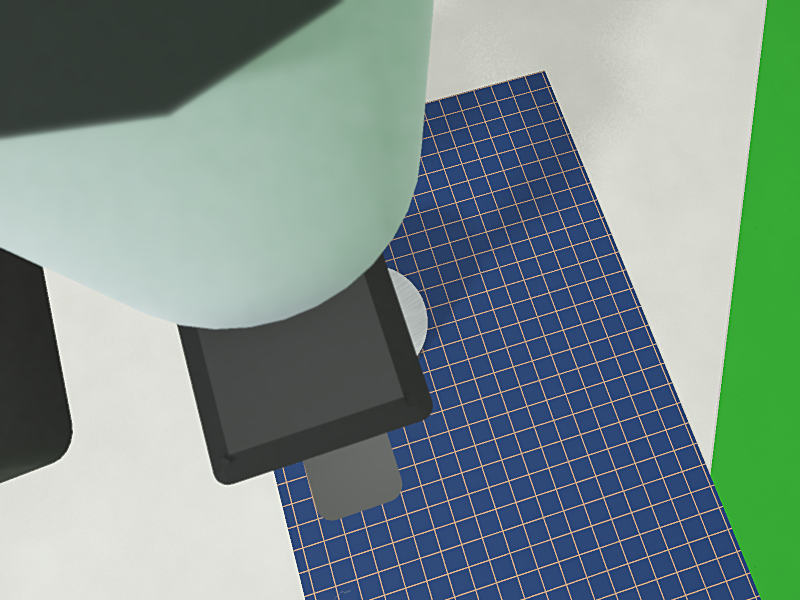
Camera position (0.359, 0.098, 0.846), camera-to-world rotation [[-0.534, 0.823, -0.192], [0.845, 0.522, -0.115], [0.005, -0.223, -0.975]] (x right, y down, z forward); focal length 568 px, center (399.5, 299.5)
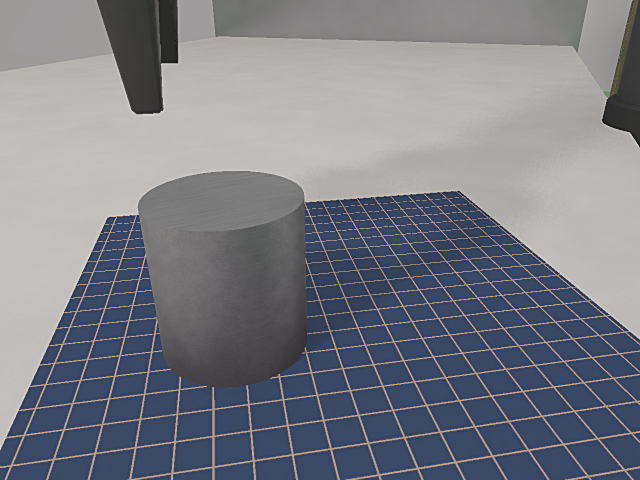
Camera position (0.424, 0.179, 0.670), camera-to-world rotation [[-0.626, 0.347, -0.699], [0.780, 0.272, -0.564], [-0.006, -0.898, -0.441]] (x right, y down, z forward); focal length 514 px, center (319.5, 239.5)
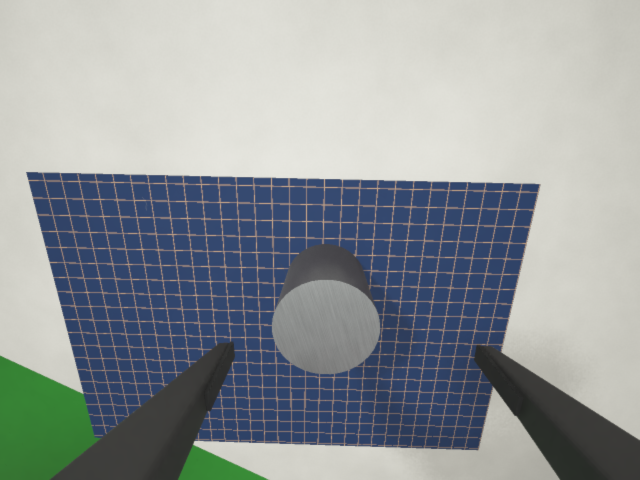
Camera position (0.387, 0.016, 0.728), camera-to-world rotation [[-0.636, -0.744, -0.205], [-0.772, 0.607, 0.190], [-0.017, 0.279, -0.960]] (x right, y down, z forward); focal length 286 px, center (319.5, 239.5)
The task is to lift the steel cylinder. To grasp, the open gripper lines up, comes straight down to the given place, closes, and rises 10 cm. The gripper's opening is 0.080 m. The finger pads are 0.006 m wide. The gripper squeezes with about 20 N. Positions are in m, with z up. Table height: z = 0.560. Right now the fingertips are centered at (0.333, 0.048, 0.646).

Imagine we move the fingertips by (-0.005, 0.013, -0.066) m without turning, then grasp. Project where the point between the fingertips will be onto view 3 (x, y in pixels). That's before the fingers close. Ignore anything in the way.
(329, 292)

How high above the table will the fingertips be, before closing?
0.021 m

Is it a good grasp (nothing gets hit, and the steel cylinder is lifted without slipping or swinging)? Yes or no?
Yes

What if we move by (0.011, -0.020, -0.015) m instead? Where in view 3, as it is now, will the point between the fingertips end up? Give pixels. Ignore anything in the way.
(374, 273)

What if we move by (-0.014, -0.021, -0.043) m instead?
(399, 288)
